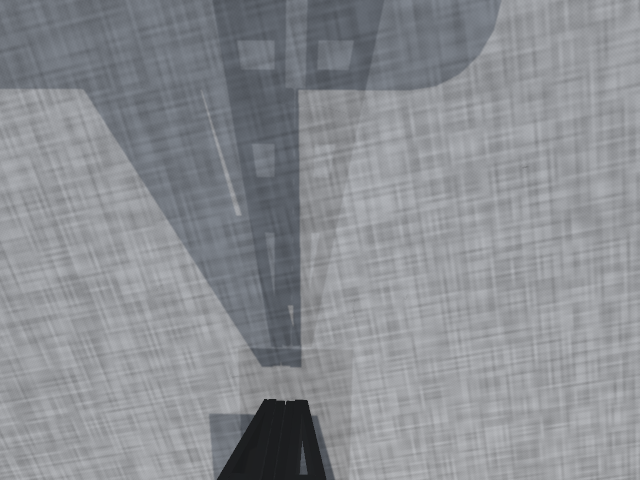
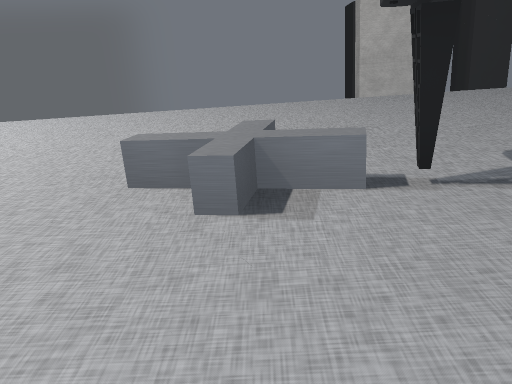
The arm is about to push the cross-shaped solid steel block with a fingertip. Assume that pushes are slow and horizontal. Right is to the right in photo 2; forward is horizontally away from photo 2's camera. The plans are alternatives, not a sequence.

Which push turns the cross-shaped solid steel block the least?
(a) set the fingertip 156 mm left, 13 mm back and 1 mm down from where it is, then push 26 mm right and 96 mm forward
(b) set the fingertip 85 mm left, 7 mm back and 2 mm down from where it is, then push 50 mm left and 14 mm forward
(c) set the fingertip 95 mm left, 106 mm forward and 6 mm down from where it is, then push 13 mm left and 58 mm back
(c)

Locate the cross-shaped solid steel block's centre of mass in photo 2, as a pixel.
[241, 158]
